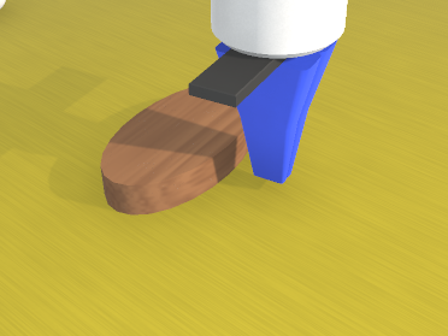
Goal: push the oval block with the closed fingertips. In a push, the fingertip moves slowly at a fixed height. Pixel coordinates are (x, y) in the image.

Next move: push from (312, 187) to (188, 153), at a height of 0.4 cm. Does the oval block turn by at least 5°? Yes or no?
No
